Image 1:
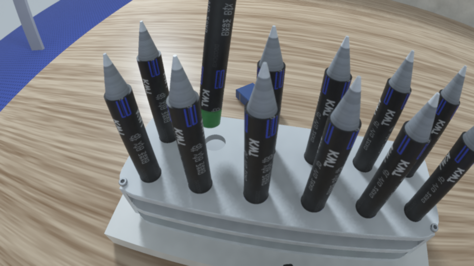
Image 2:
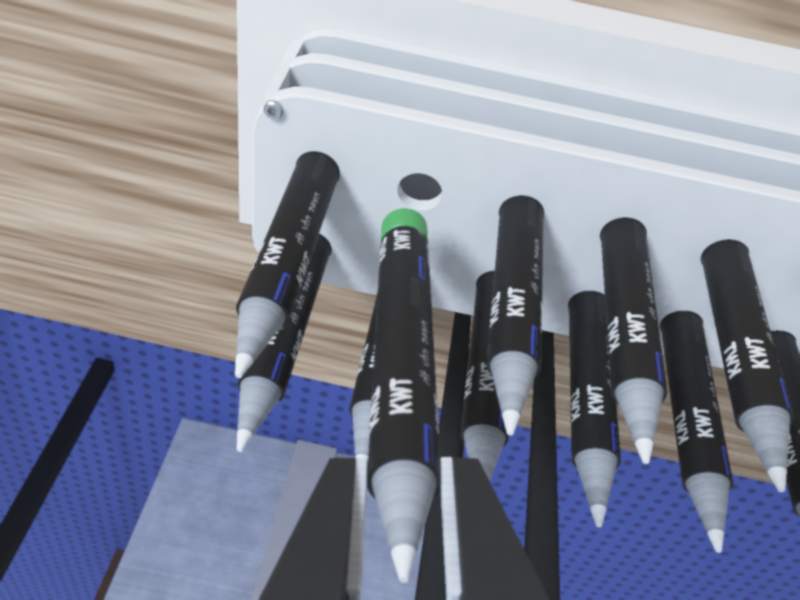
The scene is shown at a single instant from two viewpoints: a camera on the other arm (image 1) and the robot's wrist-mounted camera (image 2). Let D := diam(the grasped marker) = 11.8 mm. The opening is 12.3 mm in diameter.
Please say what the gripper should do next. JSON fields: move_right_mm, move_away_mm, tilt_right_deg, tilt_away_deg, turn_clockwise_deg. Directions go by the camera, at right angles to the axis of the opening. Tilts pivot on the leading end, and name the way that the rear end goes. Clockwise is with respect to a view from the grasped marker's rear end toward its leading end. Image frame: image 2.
{"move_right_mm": 1.9, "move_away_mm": -0.4, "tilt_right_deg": -6, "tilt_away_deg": 13, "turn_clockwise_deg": 0}
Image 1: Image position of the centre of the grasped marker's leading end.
(208, 123)
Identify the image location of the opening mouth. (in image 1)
(214, 142)
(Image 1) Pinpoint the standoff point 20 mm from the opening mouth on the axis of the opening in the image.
(211, 116)
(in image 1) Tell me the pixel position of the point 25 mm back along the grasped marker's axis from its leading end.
(213, 78)
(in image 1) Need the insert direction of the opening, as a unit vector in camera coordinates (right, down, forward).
[0.01, 0.69, 0.73]
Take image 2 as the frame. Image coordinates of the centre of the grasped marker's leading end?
(404, 227)
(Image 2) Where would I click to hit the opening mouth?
(419, 191)
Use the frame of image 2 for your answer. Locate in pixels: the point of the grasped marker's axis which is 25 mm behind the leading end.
(404, 278)
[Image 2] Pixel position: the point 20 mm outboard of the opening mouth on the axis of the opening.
(409, 240)
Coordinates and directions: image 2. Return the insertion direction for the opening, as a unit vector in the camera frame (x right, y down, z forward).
[0.15, -0.70, 0.70]
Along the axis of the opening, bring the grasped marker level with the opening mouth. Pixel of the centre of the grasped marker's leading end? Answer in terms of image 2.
(412, 191)
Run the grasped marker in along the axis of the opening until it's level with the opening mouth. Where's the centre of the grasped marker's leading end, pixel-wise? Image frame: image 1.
(211, 142)
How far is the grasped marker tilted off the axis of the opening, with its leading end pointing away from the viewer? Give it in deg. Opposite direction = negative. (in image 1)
-10
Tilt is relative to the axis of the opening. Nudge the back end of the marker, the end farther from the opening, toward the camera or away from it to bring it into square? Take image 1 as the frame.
Toward the camera
